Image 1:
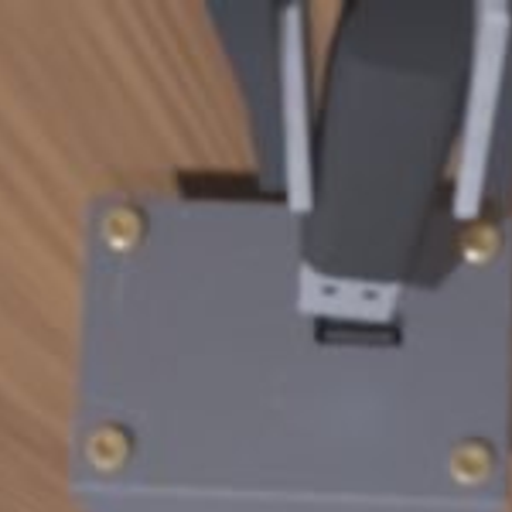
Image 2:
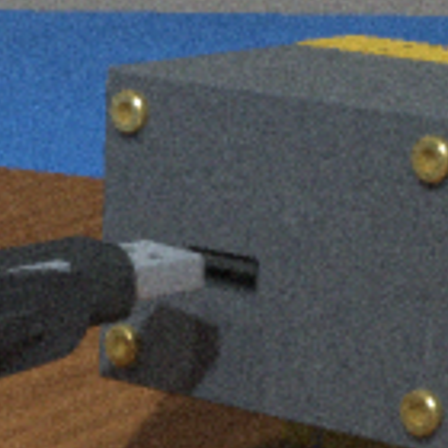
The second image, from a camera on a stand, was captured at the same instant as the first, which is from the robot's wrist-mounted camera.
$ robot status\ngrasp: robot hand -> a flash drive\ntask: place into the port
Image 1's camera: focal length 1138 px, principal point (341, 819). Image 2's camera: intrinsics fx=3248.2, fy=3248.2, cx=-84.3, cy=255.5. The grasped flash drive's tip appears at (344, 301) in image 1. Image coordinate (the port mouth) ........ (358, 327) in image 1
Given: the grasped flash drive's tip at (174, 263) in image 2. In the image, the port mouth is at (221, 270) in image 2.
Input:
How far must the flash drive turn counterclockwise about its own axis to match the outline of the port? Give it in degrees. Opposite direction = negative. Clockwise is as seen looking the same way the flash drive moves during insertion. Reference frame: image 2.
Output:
0

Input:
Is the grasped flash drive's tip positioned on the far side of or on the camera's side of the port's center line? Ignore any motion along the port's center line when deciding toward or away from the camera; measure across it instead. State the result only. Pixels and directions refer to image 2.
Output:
camera's side

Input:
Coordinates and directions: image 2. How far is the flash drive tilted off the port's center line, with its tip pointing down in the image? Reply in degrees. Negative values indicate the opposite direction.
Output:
0

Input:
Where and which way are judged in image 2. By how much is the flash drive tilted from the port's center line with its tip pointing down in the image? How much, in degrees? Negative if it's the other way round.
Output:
0

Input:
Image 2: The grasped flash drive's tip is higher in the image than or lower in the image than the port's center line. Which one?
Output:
higher

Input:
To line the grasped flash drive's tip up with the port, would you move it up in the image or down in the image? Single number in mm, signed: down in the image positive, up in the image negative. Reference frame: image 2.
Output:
2

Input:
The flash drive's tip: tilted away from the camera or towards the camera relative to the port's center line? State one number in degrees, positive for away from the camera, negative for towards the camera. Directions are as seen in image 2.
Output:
-8

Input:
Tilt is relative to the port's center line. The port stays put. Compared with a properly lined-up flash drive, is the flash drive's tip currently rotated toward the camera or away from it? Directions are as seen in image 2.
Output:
The tip is rotated 8° toward the camera.

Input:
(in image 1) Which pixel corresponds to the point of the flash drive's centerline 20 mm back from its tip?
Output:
(367, 203)

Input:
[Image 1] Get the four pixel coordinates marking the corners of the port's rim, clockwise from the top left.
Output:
(315, 308), (404, 311), (402, 347), (313, 343)

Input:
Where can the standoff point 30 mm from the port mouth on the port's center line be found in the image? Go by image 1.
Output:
(360, 195)

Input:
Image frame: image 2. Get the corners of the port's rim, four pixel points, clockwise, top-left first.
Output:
(186, 244), (258, 258), (257, 297), (185, 282)

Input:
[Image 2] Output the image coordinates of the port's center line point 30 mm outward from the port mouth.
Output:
(67, 300)

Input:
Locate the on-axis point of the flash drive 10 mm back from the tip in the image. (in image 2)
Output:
(114, 275)

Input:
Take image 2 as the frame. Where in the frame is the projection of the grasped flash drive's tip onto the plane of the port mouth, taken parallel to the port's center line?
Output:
(232, 252)

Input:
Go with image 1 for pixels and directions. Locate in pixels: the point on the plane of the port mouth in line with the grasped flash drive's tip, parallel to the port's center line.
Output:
(345, 345)

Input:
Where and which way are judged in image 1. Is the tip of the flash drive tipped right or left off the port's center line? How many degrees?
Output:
8° left

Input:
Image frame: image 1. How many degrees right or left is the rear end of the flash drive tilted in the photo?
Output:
8° right.
